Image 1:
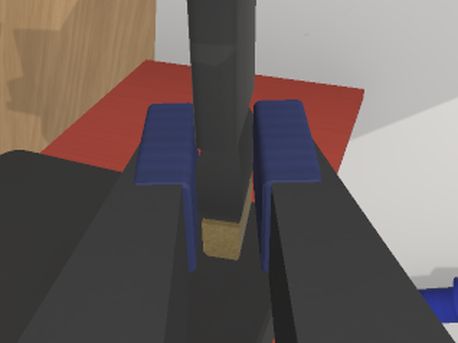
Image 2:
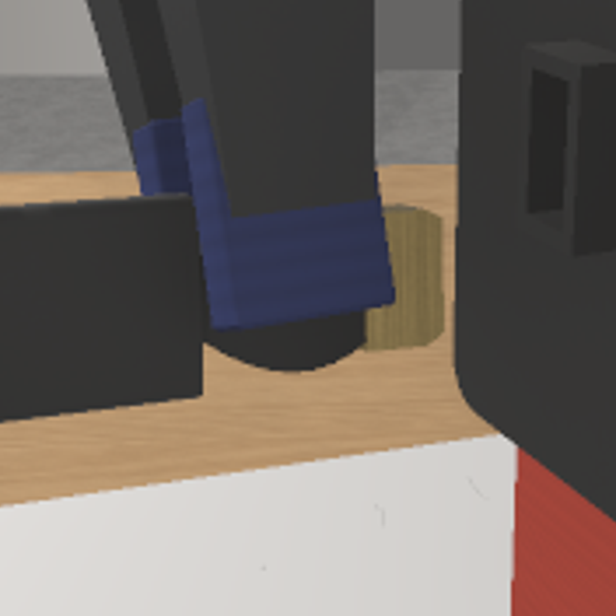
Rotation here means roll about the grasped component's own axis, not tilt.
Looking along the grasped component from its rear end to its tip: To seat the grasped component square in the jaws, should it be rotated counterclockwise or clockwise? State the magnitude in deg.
12 degrees counterclockwise
